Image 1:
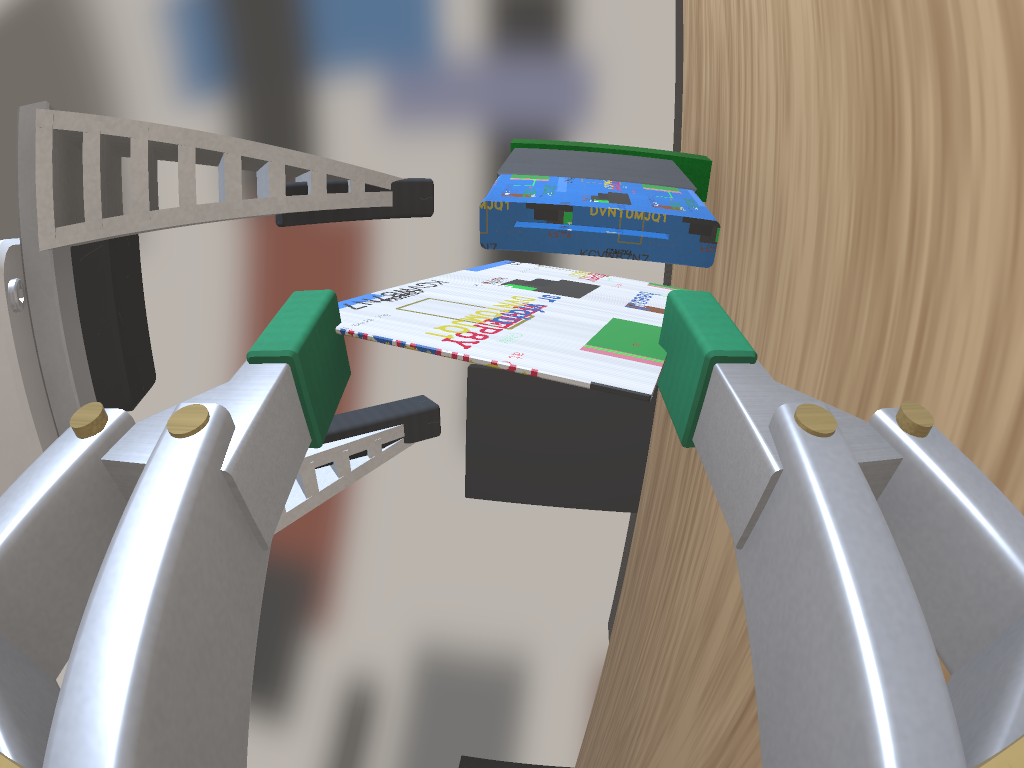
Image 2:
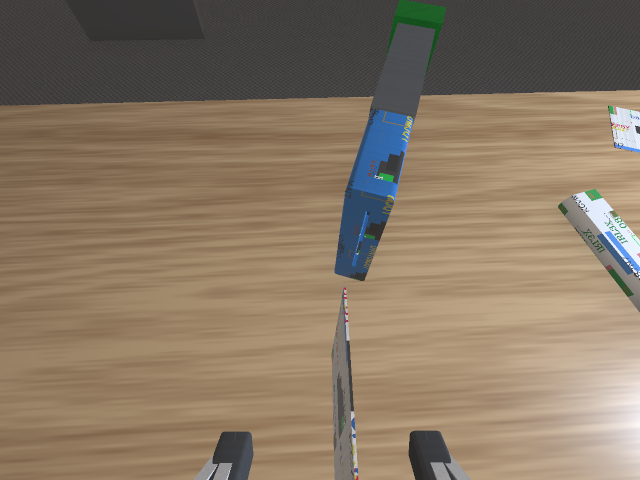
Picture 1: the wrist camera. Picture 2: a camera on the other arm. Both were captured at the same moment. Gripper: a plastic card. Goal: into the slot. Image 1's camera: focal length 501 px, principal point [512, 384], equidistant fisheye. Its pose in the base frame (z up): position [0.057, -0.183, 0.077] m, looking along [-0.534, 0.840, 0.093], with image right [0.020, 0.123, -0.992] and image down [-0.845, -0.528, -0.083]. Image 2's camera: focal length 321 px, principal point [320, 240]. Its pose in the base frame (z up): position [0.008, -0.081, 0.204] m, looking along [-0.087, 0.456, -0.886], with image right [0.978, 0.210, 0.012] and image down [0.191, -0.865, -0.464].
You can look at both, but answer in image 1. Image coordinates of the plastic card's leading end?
[594, 274]

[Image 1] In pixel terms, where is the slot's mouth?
[592, 229]

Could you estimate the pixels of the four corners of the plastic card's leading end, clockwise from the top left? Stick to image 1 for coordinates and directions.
[510, 260], [684, 289], [684, 292], [510, 263]

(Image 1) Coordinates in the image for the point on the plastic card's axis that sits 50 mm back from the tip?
[533, 303]

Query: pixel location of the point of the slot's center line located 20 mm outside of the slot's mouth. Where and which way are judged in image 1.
[593, 249]

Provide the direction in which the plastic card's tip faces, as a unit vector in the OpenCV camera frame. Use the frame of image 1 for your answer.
[0.38, -0.31, 0.87]

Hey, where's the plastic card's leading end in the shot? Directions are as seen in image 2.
[337, 324]

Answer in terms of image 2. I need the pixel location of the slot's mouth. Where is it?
[360, 243]

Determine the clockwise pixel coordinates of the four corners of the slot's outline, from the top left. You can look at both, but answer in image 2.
[366, 212], [370, 213], [355, 266], [352, 265]

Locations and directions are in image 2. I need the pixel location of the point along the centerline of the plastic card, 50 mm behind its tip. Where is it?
[343, 471]

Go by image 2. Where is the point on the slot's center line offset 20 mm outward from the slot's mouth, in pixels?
[349, 281]

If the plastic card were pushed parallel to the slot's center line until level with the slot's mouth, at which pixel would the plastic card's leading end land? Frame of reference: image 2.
[359, 243]

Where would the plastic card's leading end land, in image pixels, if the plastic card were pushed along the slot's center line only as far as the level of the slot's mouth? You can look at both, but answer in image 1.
[591, 229]

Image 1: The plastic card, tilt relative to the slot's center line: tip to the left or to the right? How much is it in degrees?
Right, 14 deg

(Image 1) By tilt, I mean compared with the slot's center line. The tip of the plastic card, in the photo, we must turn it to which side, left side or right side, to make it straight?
left

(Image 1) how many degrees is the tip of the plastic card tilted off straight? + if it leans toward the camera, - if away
-18°

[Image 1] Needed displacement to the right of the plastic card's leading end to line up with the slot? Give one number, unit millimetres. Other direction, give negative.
0.0
